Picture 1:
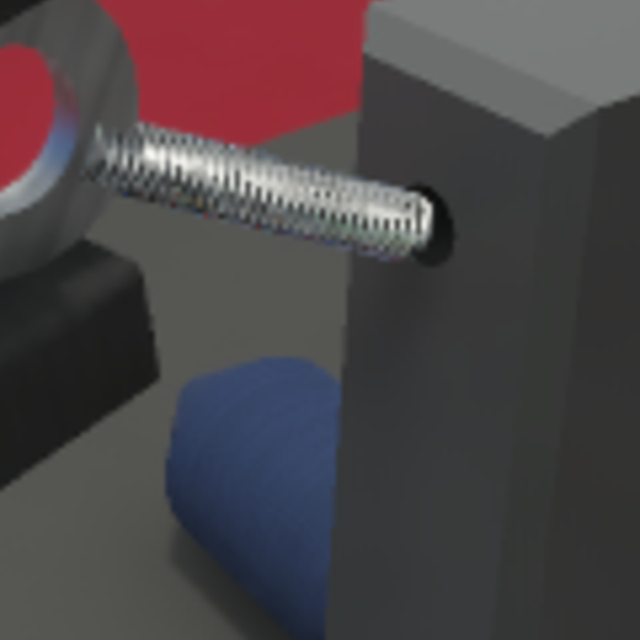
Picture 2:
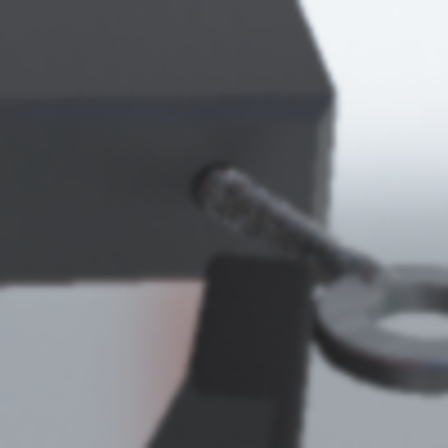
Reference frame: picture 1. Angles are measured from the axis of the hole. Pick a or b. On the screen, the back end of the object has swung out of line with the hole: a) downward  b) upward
b
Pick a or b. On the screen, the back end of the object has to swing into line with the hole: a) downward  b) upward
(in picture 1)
a
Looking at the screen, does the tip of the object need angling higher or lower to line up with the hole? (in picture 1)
Higher
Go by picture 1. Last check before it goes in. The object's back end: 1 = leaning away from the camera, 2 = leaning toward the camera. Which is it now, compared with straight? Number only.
2
